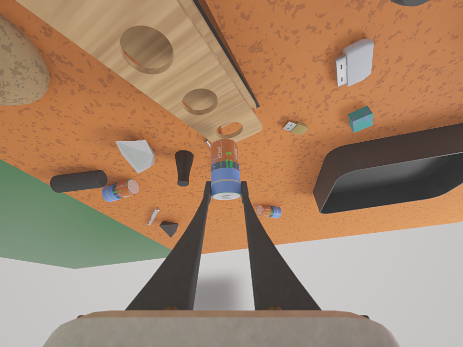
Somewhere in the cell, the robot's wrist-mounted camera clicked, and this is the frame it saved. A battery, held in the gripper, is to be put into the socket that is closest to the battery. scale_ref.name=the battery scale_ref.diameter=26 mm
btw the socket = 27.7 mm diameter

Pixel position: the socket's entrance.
(229, 130)

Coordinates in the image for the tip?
(224, 145)

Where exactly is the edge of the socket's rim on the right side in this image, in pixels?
(243, 127)

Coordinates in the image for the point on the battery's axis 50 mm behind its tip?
(226, 196)

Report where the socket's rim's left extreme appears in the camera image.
(215, 133)

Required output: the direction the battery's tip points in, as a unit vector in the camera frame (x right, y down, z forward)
[-0.05, -0.94, 0.34]

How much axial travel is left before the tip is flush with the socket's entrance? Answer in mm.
15.9 mm

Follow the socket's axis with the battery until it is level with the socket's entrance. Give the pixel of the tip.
(221, 132)

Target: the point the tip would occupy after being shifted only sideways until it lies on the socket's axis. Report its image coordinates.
(232, 144)

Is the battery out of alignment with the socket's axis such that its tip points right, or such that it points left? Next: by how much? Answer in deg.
Right, 8°

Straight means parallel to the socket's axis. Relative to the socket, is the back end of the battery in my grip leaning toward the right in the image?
No

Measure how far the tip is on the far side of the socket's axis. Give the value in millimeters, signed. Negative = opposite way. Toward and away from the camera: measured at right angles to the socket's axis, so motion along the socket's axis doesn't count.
-1.3

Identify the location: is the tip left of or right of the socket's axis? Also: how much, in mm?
Left, 8.4 mm

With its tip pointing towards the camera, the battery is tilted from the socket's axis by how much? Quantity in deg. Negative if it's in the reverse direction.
-1
